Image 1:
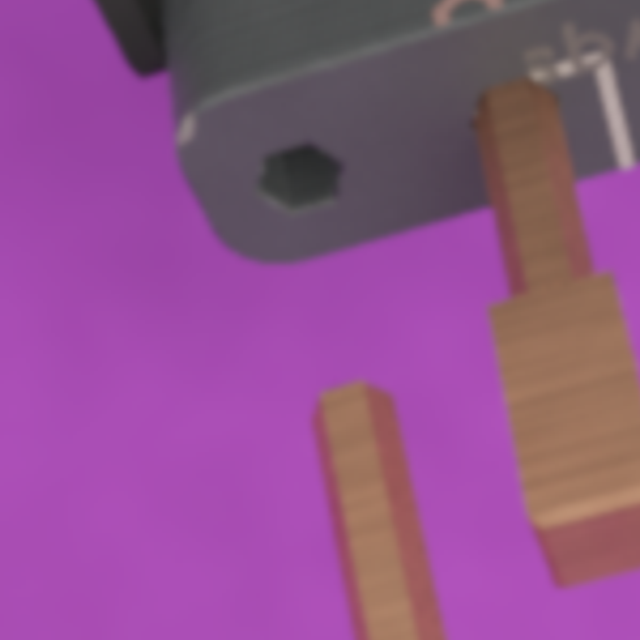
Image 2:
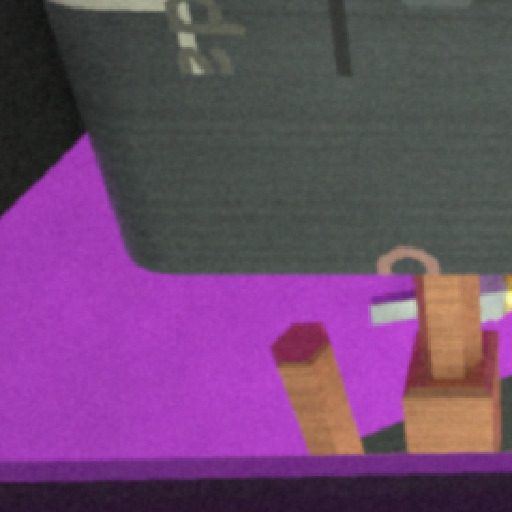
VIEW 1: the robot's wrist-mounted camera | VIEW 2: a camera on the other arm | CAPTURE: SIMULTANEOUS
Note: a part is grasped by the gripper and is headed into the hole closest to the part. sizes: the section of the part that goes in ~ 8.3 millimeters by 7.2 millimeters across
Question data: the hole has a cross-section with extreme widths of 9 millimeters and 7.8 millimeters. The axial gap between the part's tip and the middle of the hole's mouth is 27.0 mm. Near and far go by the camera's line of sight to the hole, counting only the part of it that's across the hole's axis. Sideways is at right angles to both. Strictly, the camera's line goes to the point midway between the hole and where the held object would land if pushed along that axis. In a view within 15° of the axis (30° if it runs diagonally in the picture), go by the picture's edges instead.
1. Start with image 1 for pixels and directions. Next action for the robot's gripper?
Swing the part's tail end 3° to the left and 6° toward the viewer, pivoting on its tip. Move the part 1.8 mm to the left and 2.5 mm toward the viewer. Then slide it straight in.
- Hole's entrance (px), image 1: [300, 179]
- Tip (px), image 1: [350, 401]
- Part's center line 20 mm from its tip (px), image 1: [388, 584]
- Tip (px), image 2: [299, 342]
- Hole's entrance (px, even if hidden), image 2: [249, 201]
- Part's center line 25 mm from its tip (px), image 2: [333, 440]
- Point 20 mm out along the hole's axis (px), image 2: [276, 322]
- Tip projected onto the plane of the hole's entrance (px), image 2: [268, 186]
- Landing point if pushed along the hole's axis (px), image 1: [321, 195]
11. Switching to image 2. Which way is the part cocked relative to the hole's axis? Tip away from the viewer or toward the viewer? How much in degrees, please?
Toward, 5°
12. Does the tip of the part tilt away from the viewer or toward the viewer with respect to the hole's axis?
Toward
